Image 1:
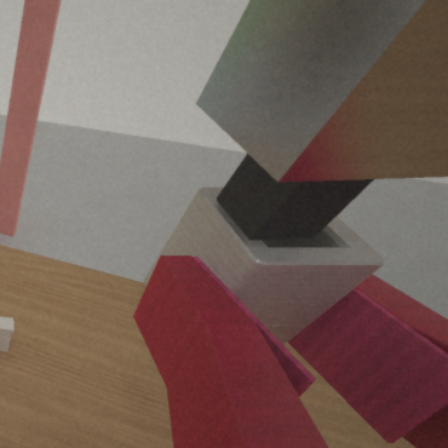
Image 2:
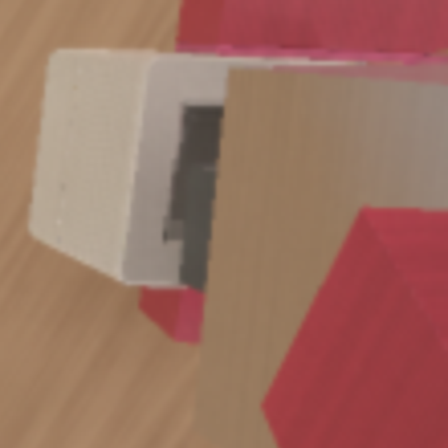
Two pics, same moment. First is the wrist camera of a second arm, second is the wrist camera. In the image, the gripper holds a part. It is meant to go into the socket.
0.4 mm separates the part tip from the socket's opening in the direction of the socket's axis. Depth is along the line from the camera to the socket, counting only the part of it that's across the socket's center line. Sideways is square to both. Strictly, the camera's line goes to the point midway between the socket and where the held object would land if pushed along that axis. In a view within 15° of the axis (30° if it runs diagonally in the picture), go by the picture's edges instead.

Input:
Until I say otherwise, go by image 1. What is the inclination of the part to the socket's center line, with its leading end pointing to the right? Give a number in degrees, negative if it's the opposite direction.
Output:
-1
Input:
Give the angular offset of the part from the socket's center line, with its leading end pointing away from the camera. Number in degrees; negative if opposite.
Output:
+1
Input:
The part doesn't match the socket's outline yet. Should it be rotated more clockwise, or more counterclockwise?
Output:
It should be rotated more clockwise.
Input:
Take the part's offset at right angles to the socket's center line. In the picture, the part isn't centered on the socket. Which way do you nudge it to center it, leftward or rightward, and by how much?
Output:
Rightward, 3.2 mm
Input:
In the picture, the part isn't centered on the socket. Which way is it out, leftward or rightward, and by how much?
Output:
Leftward, 3.2 mm
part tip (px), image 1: (261, 218)
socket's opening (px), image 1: (284, 220)
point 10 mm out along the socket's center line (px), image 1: (323, 176)
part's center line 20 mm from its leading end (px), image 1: (345, 119)
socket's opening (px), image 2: (245, 176)
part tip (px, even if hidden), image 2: (239, 222)
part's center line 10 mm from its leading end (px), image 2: (292, 238)
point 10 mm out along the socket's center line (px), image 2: (296, 189)
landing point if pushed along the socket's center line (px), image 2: (237, 221)
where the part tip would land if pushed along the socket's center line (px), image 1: (260, 220)
